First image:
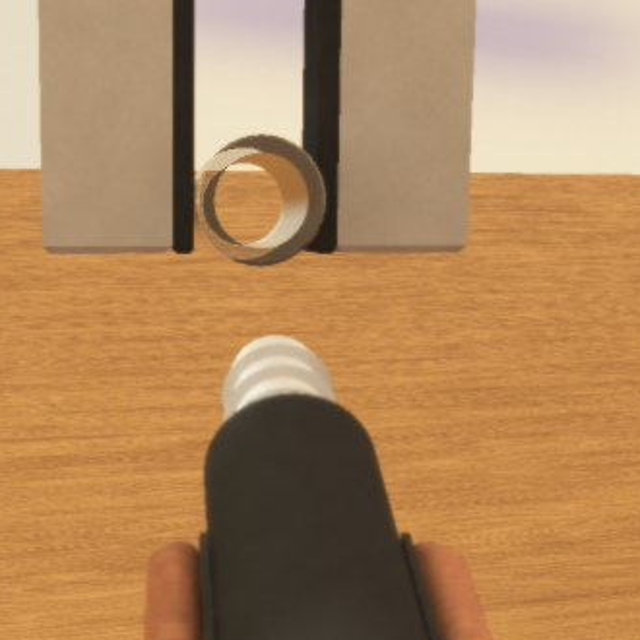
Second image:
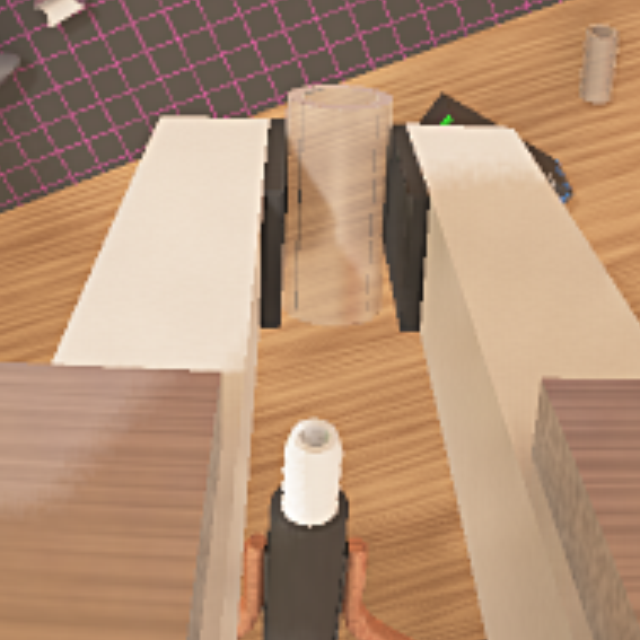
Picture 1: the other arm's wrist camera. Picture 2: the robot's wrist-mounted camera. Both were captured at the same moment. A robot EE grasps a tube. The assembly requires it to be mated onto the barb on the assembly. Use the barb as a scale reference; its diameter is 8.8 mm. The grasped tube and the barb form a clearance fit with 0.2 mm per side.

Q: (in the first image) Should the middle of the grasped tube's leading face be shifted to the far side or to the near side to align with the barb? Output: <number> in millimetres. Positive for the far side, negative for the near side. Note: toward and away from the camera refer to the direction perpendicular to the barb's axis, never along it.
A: 5

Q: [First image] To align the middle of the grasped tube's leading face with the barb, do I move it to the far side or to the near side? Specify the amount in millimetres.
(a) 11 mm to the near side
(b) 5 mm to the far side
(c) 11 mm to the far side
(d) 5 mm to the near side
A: b

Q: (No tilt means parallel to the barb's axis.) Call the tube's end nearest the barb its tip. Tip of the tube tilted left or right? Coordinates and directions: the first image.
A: Right

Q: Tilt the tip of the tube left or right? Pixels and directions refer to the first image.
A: Left

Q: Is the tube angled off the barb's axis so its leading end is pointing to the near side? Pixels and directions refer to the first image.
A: Yes

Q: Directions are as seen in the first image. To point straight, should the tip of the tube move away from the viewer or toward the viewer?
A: away
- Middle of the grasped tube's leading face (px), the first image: (261, 200)
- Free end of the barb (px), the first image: (274, 374)
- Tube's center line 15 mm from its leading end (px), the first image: (250, 202)
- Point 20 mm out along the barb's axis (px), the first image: (259, 285)
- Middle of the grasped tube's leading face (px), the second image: (331, 307)
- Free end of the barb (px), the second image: (314, 435)
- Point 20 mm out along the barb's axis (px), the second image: (321, 338)
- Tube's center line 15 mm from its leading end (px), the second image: (336, 194)
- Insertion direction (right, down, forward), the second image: [-0.05, 0.79, 0.62]
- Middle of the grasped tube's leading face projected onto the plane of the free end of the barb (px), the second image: (319, 461)
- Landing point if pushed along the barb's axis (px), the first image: (284, 319)

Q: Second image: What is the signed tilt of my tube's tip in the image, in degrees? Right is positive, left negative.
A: 2°

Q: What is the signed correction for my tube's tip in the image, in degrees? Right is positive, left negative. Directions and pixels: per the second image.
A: -2°

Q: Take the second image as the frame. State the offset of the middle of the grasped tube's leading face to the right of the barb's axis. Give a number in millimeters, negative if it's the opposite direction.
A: 1

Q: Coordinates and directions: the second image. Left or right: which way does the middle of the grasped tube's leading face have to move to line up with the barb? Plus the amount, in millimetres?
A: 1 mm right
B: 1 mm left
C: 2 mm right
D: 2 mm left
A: B
